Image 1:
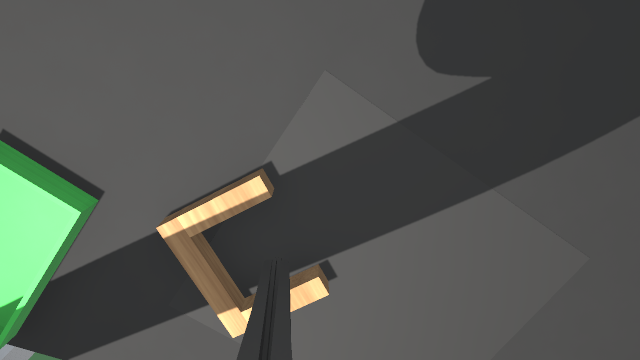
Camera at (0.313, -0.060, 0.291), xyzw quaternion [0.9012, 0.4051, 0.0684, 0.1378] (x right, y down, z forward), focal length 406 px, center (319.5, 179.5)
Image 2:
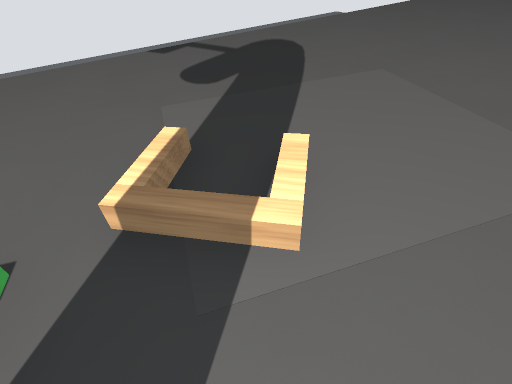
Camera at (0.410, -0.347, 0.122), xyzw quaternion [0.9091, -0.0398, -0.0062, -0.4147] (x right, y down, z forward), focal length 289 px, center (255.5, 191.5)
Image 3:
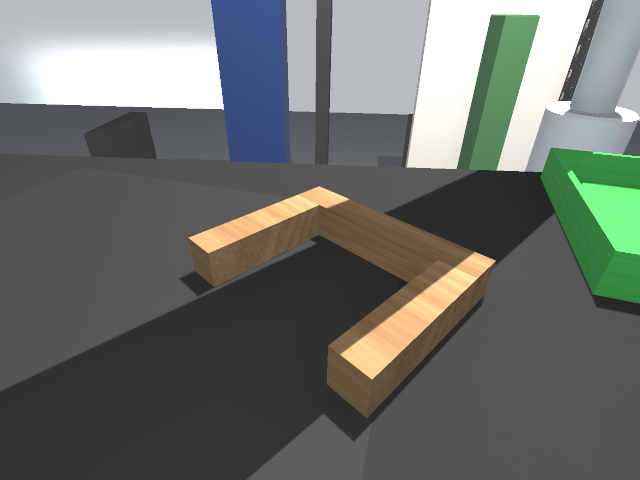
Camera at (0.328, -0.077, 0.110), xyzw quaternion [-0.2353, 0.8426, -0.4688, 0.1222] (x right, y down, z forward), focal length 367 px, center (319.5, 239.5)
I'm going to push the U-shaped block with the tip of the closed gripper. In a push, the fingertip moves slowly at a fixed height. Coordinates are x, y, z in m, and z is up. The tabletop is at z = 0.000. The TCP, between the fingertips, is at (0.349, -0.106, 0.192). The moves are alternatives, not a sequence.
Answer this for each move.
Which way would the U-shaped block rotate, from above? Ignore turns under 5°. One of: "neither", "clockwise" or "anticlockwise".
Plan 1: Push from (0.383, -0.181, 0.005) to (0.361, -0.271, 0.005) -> anticlockwise
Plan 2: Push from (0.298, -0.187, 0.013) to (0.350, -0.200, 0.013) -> neither
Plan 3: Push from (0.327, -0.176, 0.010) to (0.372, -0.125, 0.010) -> clockwise
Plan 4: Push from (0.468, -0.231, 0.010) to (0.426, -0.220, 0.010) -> neither
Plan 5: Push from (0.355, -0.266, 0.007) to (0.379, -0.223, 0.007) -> neither
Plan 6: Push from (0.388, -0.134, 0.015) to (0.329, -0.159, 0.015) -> anticlockwise
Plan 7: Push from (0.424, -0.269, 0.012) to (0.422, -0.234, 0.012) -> anticlockwise
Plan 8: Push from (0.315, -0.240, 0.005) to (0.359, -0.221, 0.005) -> clockwise
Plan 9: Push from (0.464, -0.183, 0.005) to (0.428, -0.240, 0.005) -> clockwise
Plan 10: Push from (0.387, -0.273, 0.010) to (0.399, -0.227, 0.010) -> anticlockwise
